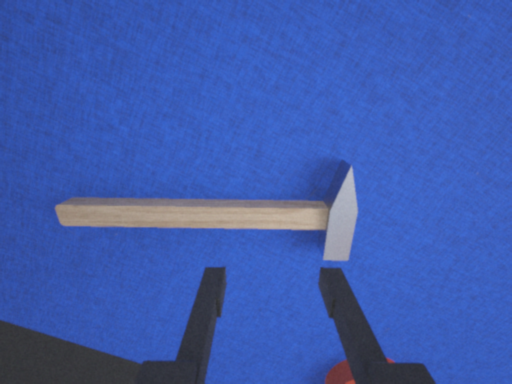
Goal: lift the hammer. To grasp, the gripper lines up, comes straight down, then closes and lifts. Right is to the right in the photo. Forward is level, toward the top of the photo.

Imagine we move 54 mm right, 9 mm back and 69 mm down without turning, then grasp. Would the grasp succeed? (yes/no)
yes

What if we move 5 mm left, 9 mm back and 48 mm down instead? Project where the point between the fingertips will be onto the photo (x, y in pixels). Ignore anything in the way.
(264, 245)

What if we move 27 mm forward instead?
(273, 242)
